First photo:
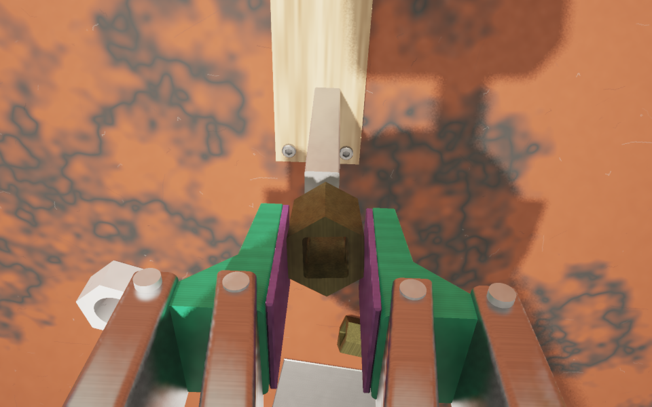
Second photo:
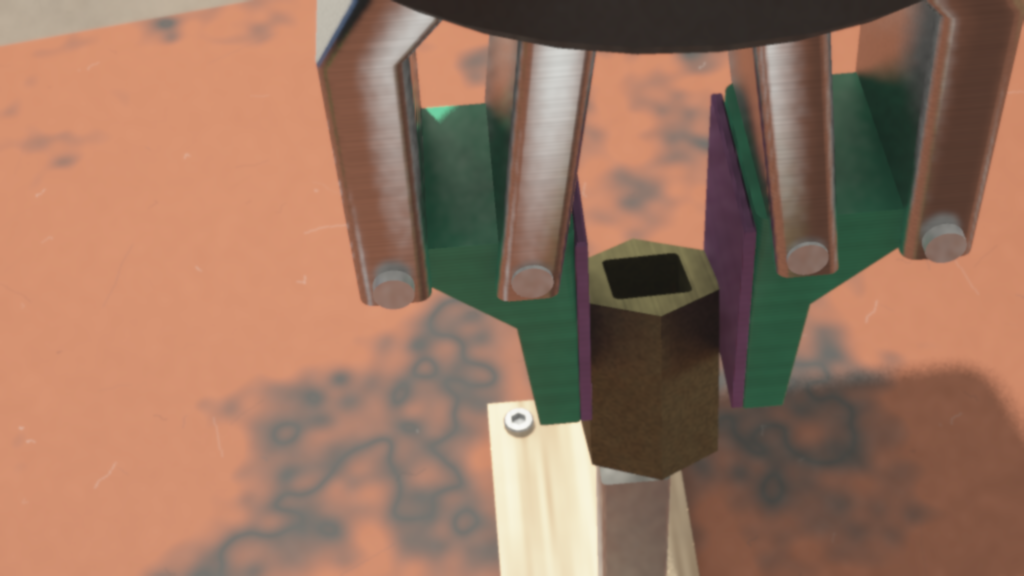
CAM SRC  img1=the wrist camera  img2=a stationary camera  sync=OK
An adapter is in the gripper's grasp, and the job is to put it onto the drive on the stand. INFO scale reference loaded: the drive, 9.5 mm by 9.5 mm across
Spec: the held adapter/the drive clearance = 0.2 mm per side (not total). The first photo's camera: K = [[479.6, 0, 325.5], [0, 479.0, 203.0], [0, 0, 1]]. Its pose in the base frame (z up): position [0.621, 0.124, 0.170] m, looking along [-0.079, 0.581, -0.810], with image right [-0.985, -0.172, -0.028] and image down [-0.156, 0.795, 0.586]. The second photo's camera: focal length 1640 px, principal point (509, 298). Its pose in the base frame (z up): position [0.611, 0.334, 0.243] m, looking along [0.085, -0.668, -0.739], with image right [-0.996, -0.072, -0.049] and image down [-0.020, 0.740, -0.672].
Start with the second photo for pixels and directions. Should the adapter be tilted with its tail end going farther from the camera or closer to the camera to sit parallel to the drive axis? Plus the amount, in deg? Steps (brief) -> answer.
Leading end at (648, 437)
20 mm back along its center line: (646, 310)
If it were straight, that would be at (650, 339)
The difference has a component of 33.2 px farther from the camera
At about 6.0 px/mm, that's 33.2 / 6.0 = 5.5 mm
Its tail end leans asin(5.5 / 20) = 16° that way, so its leading end points closer to the camera
=> 16° closer
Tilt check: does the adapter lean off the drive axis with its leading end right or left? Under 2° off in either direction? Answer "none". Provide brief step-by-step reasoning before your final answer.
Leading end at (648, 437)
20 mm back along its center line: (646, 310)
If it were straight, that would be at (650, 339)
The difference has a component of 4.1 px left
At about 8.02 px/mm, that's 4.1 / 8.02 = 0.5 mm
Its tail end leans asin(0.5 / 20) = 1° that way, so its leading end points right
=> none
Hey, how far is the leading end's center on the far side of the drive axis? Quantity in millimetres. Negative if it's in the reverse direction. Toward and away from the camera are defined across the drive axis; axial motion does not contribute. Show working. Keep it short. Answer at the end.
The second photo: leading end at (648, 437), drive at (632, 454)
The first photo: leading end at (326, 215), drive at (321, 186)
Let g be the gap along the axis, d the offset away from the second photo's camera, and s the offset to the right in the second photo
s ≈ 2.1 mm
In the second photo it looks 2.2 mm out along the axis: 0.6 g + 0.8 d - 0.01 s = 2.2
In the first photo it looks 7.7 mm out along the axis: 0.56 g - 0.83 d + 0.09 s = 7.7
Solving: g = 8.3 mm, d = -3.4 mm
=> -3.4
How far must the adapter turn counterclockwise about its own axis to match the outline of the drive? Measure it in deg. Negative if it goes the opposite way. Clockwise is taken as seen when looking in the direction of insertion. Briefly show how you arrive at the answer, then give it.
Across its leading end, its midline runs from (586, 444) to (710, 430)
Matched to the drive, that would run from (585, 442) to (710, 433)
So it's rolled about 3° counterclockwise
=> -3
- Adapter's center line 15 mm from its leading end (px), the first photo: (326, 238)
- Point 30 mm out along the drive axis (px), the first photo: (317, 260)
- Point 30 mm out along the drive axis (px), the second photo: (634, 309)
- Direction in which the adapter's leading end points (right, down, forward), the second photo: [0.05, 0.85, 0.52]
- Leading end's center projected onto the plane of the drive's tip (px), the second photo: (647, 475)
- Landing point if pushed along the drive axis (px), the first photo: (327, 197)
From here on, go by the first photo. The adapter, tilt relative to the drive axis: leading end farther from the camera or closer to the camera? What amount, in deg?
16° farther
